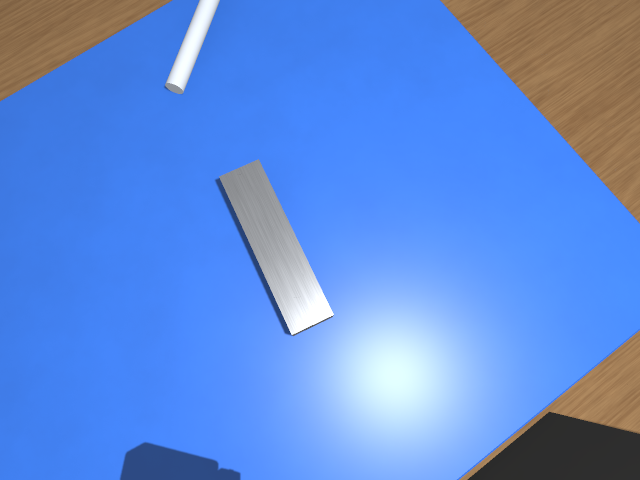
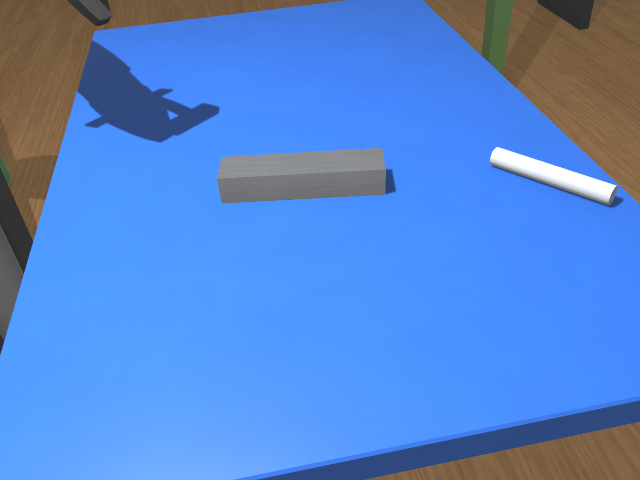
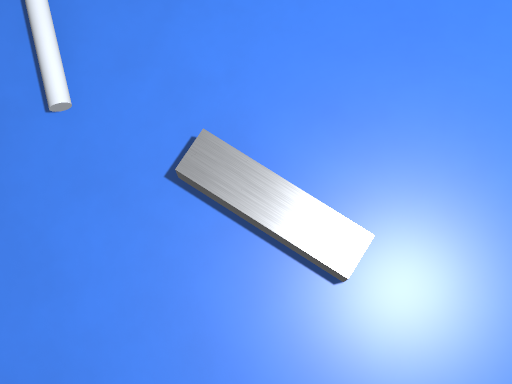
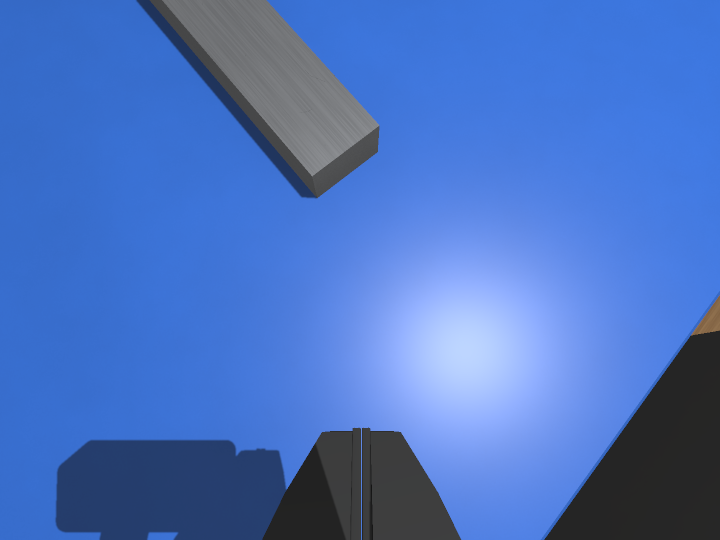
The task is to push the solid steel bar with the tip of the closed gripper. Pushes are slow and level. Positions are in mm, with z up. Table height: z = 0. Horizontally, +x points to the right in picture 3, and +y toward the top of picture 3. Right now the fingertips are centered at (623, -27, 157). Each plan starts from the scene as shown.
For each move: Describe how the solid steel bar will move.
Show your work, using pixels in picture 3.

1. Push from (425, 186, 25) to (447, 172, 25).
Center of mass: (273, 205)
Path: (173, 139) to (198, 156)
The line of the push goes through the center of mass.
That leaves almost no lever to turn it.
Answer: It slides along with almost no turn.

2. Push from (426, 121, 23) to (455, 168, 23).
Center of mass: (273, 205)
Path: (172, 217) to (209, 161)
Looking along the push, its line passes 63 mm left of the center of mass.
Pushing on the left turns it clockwise.
Answer: It slides, and turns clockwise by about 15° (seen from above).

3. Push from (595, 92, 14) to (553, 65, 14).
Center of mass: (273, 205)
Path: (380, 255) to (328, 288)
Looking along the push, its line passes 81 mm left of the center of mass.
Pushing on the left turns it clockwise.
Answer: It slides, and turns clockwise by about 15° (seen from above).
